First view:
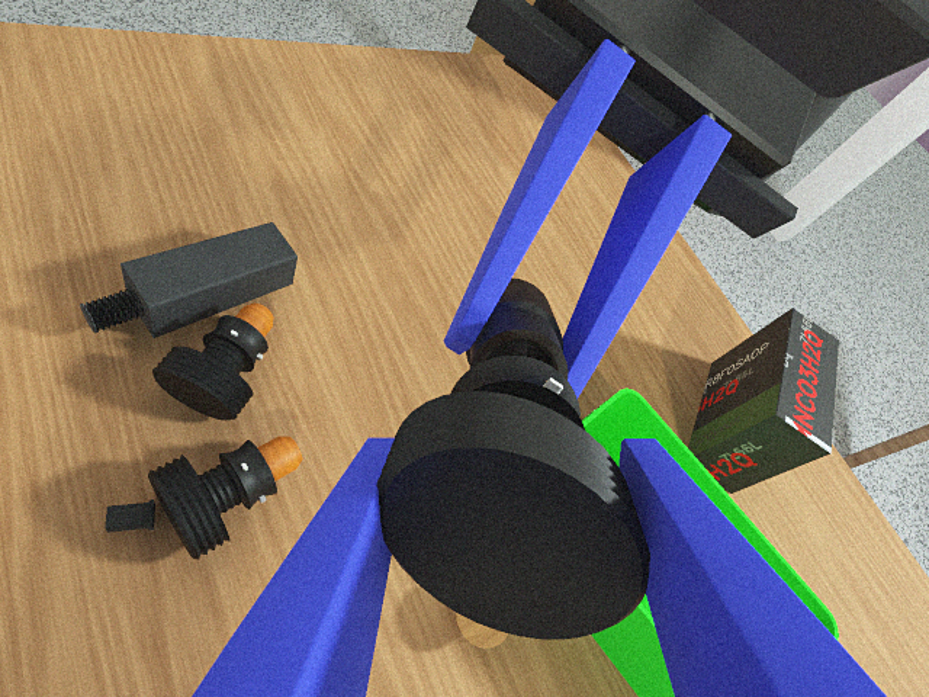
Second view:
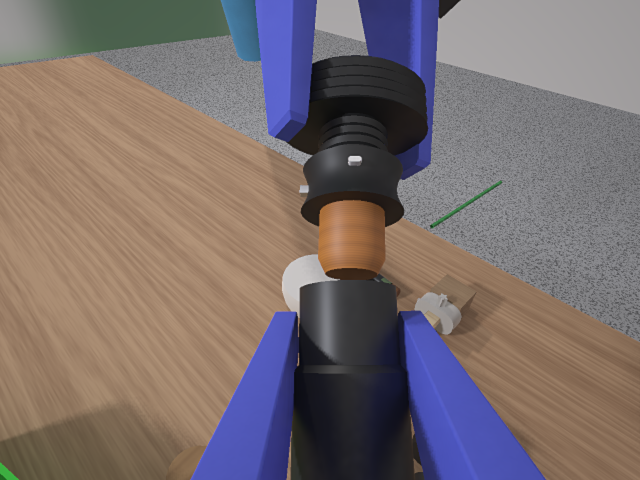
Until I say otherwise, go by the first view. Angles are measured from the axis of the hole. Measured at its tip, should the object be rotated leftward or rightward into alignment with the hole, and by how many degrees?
Leftward, 3°
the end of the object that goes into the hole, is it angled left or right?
right
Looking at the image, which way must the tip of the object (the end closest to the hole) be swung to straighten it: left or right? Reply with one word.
left
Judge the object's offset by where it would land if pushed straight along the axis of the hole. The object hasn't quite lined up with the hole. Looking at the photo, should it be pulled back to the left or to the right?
It should be pulled back to the right.
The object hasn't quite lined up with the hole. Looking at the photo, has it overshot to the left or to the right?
It has overshot to the left.
